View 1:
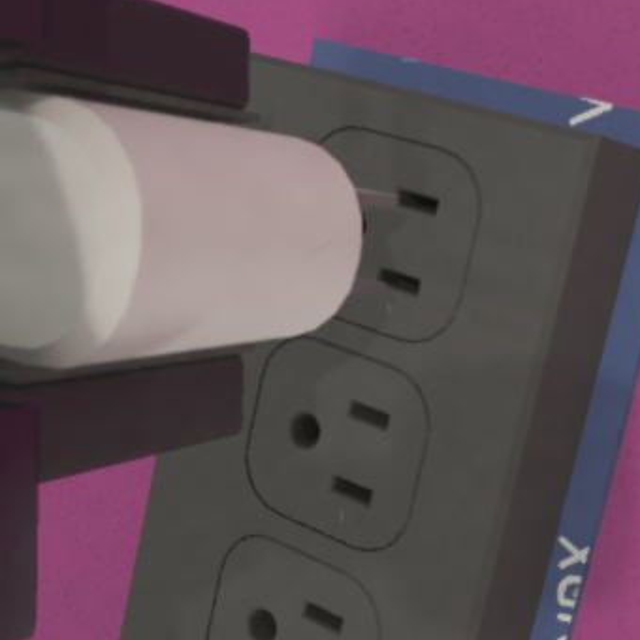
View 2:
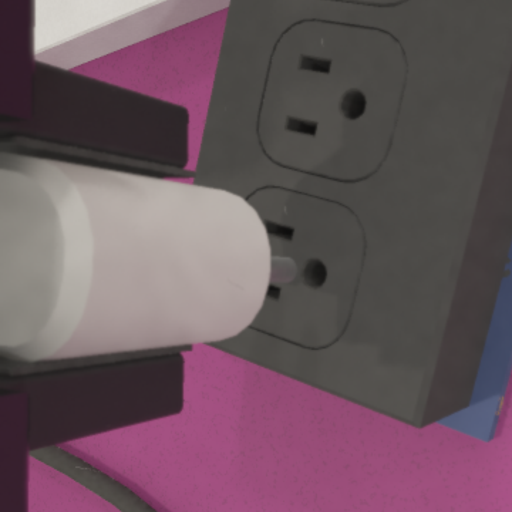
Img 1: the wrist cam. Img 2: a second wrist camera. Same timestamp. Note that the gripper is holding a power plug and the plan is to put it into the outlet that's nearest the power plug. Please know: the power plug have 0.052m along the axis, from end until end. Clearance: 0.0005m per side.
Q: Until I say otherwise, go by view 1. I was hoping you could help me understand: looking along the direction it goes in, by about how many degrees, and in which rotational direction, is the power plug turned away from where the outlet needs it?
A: 4° counterclockwise
